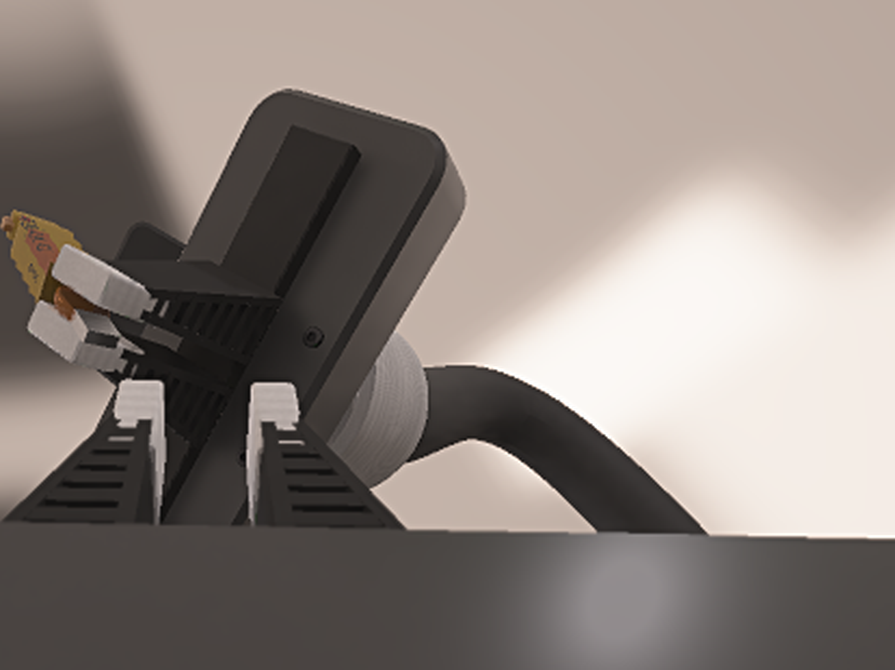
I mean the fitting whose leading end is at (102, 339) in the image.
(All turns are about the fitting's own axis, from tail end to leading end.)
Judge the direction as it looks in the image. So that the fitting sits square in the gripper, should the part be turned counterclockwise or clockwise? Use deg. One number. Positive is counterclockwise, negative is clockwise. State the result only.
-10
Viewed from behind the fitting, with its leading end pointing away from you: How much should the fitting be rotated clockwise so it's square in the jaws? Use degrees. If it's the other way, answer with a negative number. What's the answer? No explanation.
-10
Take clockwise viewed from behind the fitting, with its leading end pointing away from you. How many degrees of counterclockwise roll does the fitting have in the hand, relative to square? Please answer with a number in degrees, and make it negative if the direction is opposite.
-10
